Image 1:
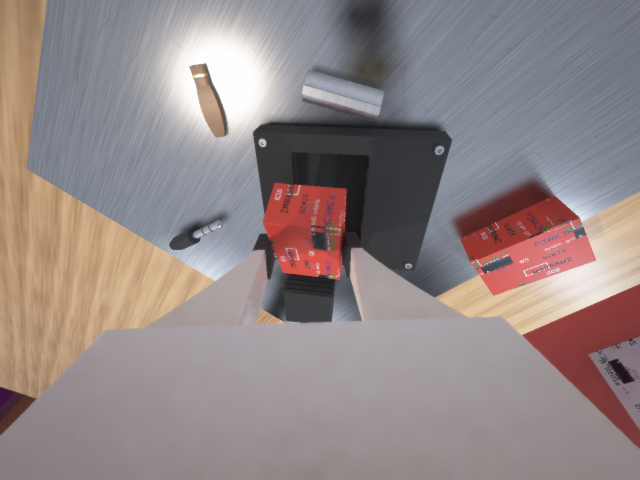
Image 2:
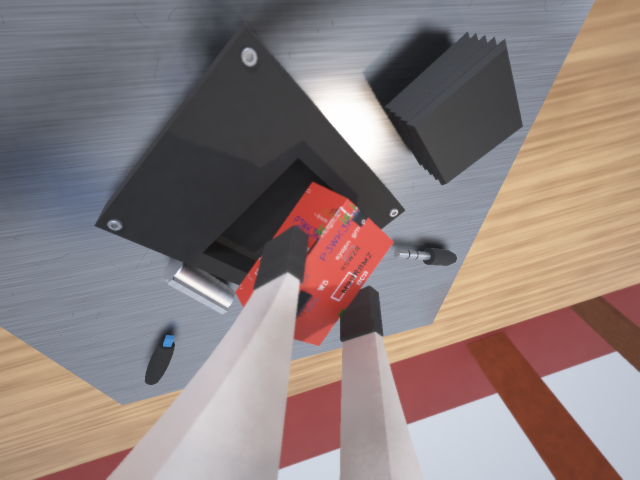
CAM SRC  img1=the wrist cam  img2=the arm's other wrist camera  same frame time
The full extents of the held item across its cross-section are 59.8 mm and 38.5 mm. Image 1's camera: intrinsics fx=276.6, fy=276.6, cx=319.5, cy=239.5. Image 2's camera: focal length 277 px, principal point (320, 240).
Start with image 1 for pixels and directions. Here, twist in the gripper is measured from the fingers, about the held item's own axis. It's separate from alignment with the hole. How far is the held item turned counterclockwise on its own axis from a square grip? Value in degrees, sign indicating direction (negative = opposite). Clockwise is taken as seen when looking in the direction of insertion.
5

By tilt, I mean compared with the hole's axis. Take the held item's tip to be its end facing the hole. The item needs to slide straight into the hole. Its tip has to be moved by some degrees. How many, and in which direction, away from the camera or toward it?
22 degrees, away from the camera.

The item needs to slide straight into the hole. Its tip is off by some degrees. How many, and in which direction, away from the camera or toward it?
22 degrees, toward the camera.

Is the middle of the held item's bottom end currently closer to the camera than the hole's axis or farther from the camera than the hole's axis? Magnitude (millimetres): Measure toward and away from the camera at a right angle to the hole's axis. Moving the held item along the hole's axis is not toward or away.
farther, 4 mm

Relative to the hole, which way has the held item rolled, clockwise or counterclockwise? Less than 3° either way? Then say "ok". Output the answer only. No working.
ok

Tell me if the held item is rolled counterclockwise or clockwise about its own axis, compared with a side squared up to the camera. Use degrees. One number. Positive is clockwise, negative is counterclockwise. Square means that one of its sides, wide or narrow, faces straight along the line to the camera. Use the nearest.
-11
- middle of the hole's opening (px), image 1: (328, 204)
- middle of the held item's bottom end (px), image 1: (314, 218)
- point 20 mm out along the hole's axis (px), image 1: (325, 221)
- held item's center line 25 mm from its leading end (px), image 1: (306, 253)
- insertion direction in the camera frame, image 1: [0.12, -0.61, 0.79]
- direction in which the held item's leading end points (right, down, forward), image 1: [0.15, -0.85, 0.50]
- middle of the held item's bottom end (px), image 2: (302, 253)
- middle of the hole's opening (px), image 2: (282, 232)
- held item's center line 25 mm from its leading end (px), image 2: (330, 279)
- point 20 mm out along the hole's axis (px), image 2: (289, 260)
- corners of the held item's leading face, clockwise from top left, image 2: (312, 181), (358, 222), (293, 312), (234, 291)
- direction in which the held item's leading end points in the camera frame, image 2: [-0.53, -0.40, 0.75]
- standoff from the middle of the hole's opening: 14 mm
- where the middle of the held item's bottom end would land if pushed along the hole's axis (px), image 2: (296, 235)
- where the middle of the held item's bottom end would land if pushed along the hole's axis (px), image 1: (317, 207)

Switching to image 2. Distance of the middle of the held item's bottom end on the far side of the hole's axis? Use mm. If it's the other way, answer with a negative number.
5

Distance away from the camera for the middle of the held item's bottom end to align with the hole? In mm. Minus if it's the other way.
-5
